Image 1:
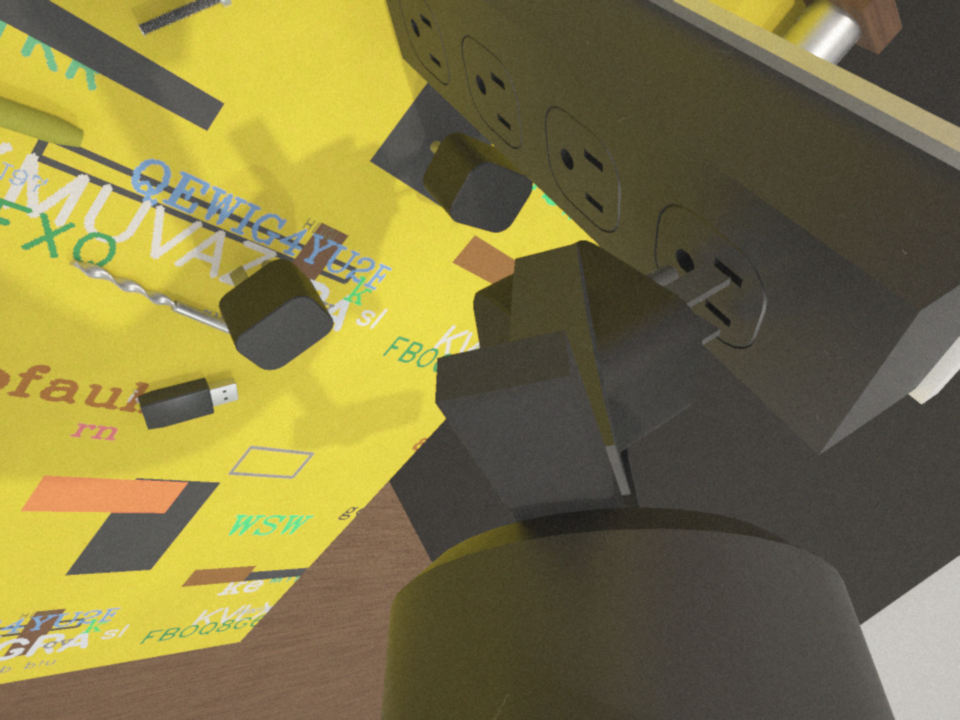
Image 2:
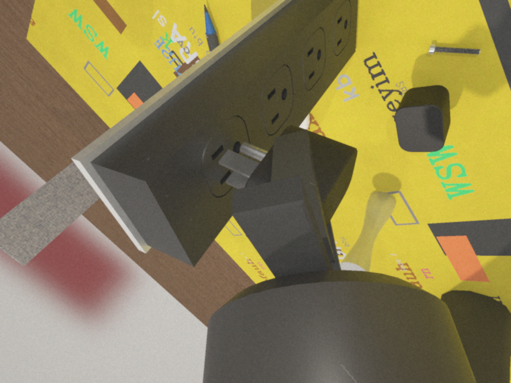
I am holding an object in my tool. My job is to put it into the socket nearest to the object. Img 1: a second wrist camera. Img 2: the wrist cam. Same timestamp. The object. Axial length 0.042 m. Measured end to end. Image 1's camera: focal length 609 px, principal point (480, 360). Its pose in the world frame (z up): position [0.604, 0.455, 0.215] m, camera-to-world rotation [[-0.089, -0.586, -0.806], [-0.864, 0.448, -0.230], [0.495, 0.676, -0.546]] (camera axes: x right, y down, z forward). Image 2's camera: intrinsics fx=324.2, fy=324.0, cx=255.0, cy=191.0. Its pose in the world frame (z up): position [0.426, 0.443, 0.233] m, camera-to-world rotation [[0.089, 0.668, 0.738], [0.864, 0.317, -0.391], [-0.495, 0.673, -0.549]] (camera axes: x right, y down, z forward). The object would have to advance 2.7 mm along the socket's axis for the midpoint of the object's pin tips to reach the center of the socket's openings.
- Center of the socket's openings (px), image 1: (704, 278)
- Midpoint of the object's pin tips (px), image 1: (693, 287)
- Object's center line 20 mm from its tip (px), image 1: (618, 329)
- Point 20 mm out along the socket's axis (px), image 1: (624, 326)
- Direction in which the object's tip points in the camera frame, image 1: [0.83, -0.45, 0.32]
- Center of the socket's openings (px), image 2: (229, 157)
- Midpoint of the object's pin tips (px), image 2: (234, 157)
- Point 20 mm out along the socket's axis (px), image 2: (273, 168)
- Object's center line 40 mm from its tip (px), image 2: (329, 199)
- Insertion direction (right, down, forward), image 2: [-0.85, -0.25, 0.46]
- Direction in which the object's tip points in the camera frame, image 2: [-0.83, -0.40, 0.38]
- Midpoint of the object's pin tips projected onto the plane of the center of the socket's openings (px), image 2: (228, 155)
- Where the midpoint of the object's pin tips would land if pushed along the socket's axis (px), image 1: (704, 280)
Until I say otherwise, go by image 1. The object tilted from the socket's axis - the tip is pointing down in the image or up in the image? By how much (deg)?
Down, 1.1 deg
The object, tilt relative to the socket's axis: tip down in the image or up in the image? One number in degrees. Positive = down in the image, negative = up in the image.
1.1
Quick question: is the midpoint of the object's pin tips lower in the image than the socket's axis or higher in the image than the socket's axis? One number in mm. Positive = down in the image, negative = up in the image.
0.4
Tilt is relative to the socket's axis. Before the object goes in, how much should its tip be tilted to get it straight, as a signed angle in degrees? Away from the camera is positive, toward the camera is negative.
-9.6°
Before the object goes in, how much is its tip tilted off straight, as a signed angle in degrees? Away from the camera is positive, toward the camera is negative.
+9.6°
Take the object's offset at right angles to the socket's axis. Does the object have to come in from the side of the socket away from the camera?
Yes
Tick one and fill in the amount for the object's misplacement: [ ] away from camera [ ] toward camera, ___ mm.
Away from camera, 0.6 mm
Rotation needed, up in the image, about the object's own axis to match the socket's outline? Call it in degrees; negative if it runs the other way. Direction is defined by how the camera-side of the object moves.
-9.3
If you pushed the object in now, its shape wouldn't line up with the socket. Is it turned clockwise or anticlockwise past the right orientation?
It's turned anticlockwise past it.
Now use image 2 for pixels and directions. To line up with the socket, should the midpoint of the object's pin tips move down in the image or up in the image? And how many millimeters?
Down, 0.5 mm
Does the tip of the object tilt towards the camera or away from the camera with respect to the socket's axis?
Towards
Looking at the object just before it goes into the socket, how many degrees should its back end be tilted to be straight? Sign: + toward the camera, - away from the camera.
+4.0°
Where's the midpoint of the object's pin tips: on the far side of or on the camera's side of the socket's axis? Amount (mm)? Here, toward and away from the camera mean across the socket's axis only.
Camera's side, 0.6 mm
